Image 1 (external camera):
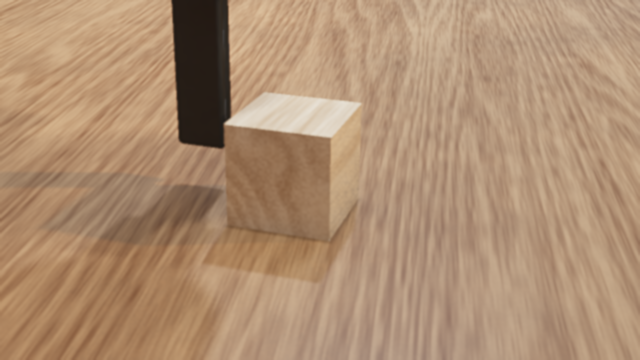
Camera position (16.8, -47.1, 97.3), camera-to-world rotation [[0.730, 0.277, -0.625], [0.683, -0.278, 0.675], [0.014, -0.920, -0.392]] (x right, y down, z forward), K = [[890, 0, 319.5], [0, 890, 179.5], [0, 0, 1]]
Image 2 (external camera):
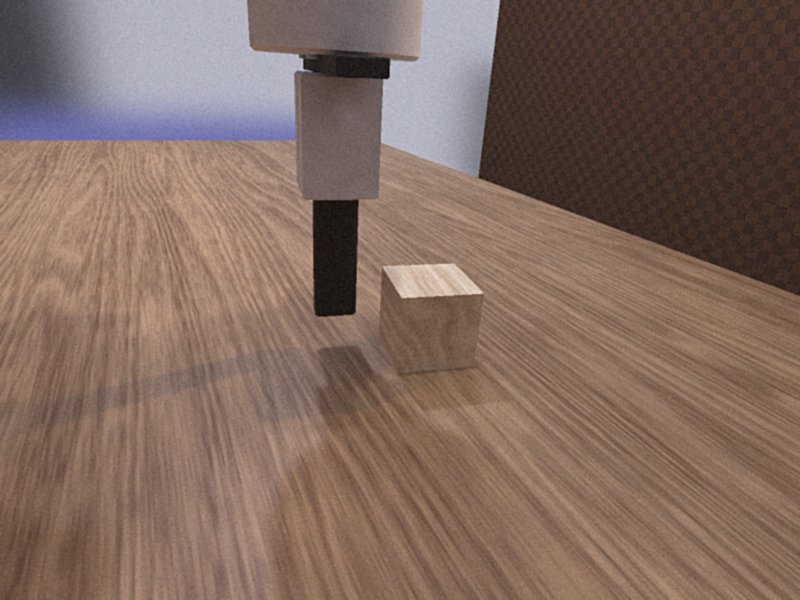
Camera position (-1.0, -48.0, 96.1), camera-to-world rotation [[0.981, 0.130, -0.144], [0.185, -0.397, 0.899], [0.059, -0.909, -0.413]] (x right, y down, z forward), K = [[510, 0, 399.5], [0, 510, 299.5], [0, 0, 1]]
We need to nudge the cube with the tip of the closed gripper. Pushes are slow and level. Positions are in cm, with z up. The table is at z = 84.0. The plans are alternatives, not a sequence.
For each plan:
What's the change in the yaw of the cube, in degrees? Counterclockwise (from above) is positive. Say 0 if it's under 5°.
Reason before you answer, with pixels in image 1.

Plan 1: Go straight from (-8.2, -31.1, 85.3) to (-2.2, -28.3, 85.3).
Center of mass: (295, 163)
Path: (107, 169) to (284, 195)
Looking along the push, its line passes 1.6 cm right of the center of mass.
Pushing on the right turns it counterclockwise.
Answer: 48

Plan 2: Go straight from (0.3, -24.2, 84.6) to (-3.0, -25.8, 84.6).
Center of mass: (295, 163)
Path: (420, 201) to (318, 187)
Looking along the push, its line passes 1.0 cm right of the center of mass.
Pushing on the right turns it counterclockwise.
Answer: 21
